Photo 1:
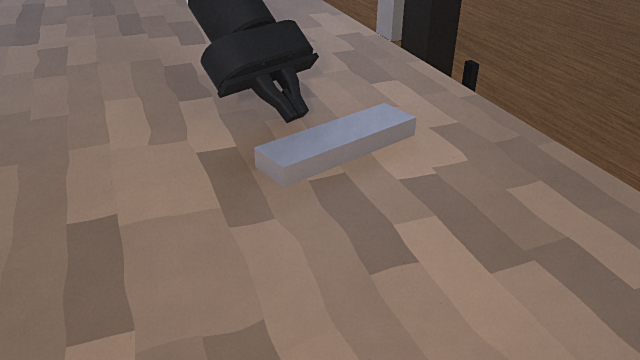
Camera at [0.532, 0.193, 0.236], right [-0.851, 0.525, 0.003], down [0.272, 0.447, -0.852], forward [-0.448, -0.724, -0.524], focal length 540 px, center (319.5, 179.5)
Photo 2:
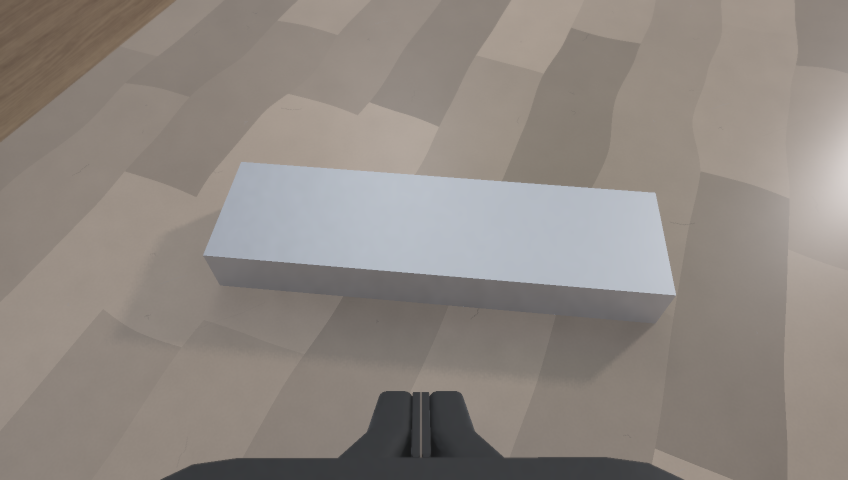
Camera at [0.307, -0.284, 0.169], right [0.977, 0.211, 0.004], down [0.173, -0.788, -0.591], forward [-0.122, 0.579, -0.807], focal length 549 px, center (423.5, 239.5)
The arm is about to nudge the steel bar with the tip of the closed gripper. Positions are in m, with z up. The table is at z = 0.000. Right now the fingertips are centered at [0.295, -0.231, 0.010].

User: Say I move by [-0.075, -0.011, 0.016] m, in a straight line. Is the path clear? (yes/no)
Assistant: yes

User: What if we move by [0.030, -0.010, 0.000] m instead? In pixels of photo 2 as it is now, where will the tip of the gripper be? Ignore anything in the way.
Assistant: [520, 470]

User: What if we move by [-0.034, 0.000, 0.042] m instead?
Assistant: [280, 321]

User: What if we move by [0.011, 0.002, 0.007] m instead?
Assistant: [461, 405]

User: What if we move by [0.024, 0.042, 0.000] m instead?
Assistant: [517, 304]
